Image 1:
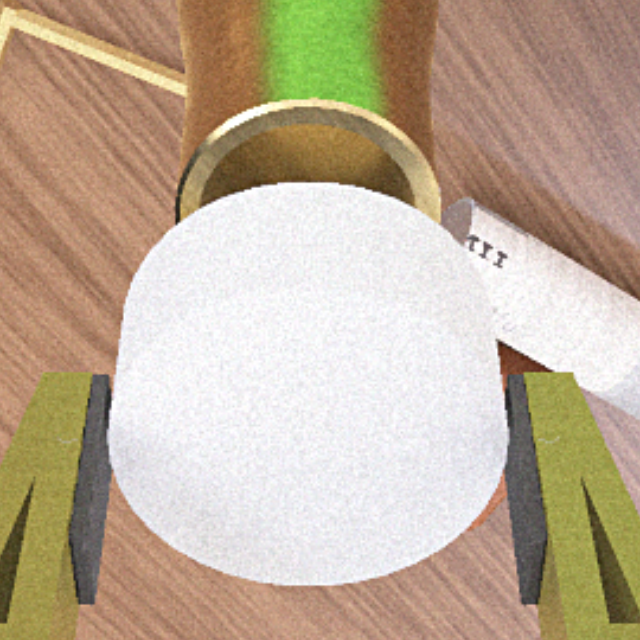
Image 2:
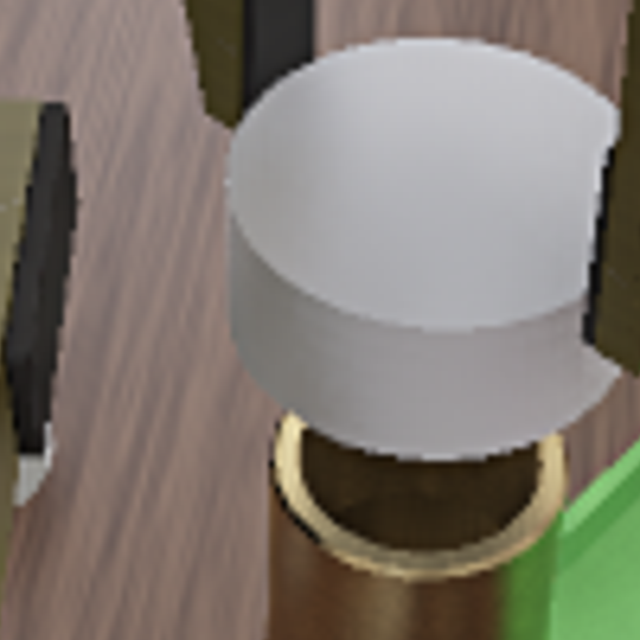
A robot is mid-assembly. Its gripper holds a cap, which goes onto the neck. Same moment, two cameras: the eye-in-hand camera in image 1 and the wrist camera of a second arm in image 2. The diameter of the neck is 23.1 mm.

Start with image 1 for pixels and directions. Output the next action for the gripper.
It's lined up and straight, so push it straight on.
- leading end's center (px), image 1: (308, 337)
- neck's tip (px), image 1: (307, 219)
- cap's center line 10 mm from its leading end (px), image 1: (308, 420)
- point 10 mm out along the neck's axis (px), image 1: (307, 288)
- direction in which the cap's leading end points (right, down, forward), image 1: [0.00, -0.68, 0.73]
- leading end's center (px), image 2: (429, 308)
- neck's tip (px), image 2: (420, 456)
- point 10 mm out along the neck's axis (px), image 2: (426, 367)
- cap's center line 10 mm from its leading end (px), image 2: (436, 208)
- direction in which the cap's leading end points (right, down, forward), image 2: [-0.04, 0.71, 0.70]
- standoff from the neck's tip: 16.4 mm
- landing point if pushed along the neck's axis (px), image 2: (419, 457)
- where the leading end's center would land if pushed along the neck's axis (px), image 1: (308, 220)
